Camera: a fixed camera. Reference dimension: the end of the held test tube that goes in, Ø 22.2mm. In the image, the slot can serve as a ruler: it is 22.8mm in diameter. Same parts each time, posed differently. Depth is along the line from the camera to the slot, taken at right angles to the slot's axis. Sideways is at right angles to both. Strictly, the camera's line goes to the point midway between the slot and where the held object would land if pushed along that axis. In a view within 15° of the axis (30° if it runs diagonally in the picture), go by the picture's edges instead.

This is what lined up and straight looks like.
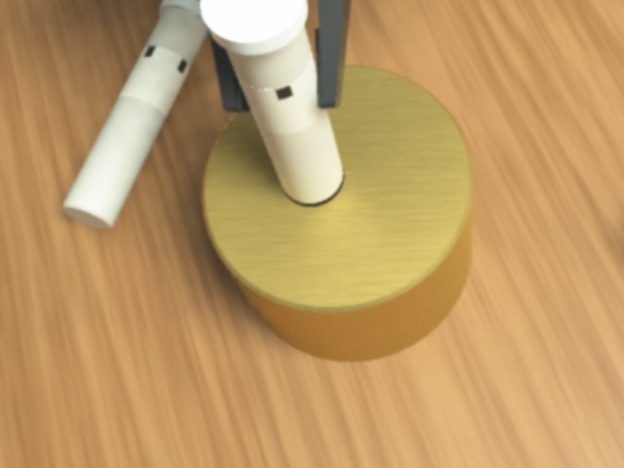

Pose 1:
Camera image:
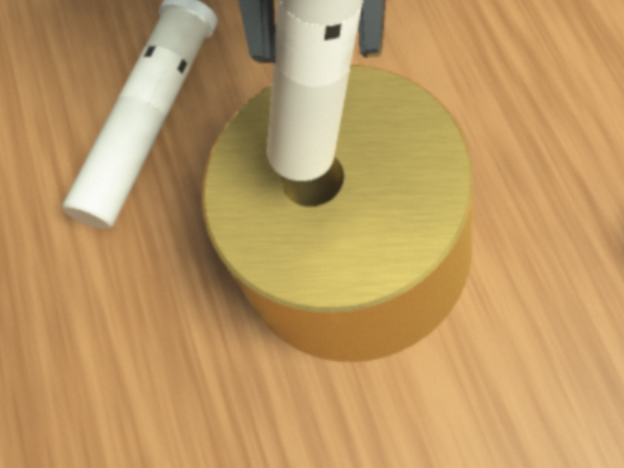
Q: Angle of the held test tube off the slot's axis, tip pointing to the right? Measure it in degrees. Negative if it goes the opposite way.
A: -13
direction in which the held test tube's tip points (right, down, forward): [-0.18, 0.58, 0.80]

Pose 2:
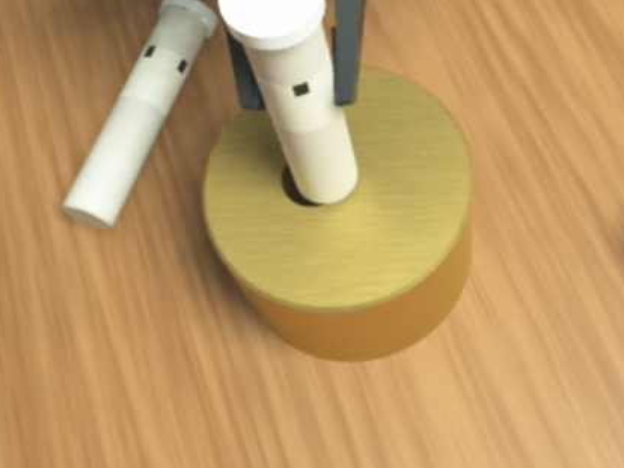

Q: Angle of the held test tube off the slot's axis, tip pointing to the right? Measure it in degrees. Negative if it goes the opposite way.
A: 0
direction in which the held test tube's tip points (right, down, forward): [0.03, 0.51, 0.86]

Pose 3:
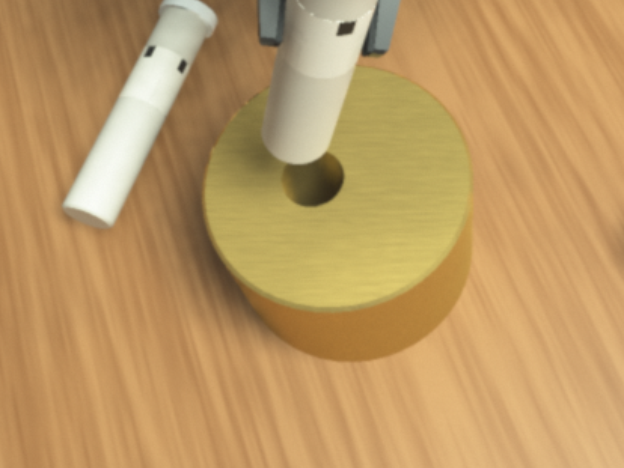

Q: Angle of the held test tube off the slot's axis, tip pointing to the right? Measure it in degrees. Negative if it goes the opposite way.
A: -15
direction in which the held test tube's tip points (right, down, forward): [-0.25, 0.49, 0.83]

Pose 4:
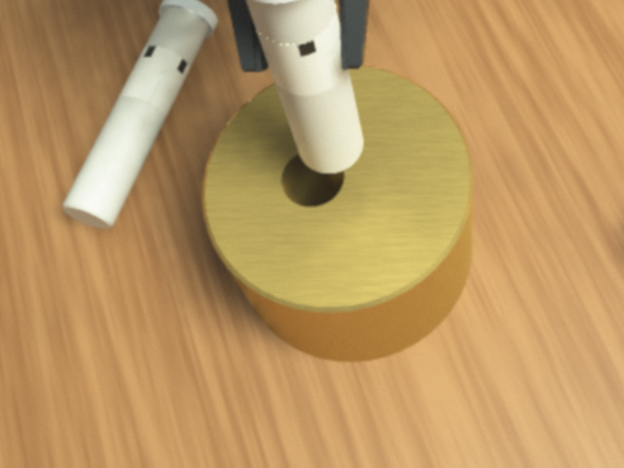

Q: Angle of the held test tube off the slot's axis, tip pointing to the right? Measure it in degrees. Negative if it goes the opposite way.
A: 0
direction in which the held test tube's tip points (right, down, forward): [0.02, 0.49, 0.87]

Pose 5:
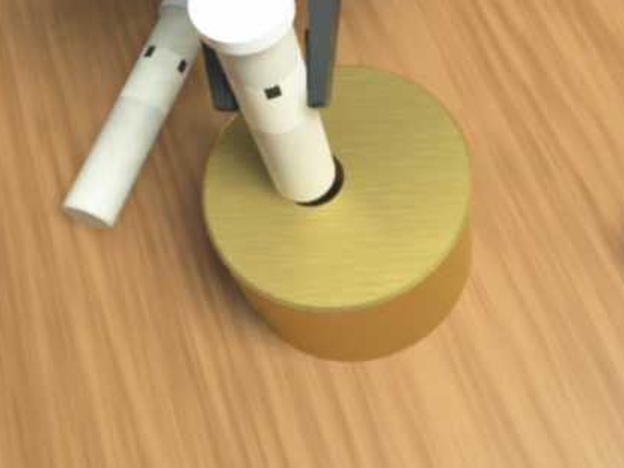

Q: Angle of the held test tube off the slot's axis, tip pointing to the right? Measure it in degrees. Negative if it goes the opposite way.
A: 0
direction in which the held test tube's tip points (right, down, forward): [0.03, 0.49, 0.87]

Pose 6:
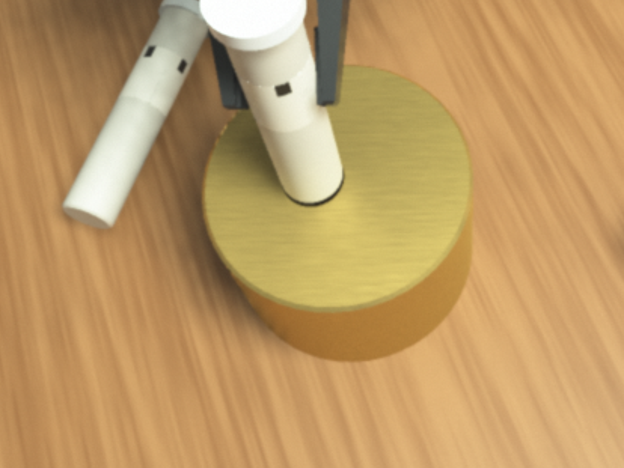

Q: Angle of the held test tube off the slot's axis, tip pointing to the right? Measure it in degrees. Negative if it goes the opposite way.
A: 0
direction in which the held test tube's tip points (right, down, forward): [0.03, 0.50, 0.86]

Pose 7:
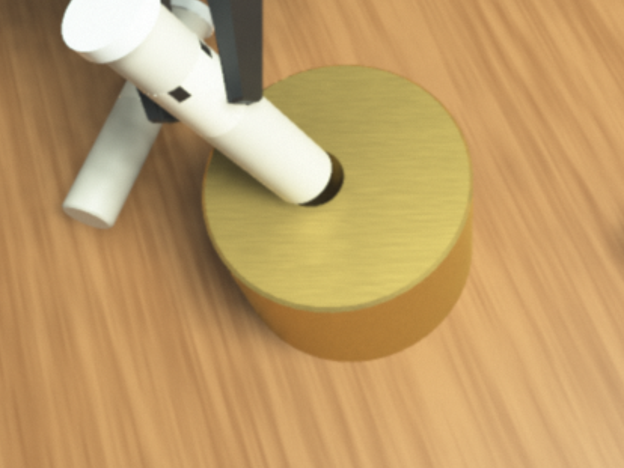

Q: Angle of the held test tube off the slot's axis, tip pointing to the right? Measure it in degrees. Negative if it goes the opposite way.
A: 19
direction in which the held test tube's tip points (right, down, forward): [0.38, 0.48, 0.79]
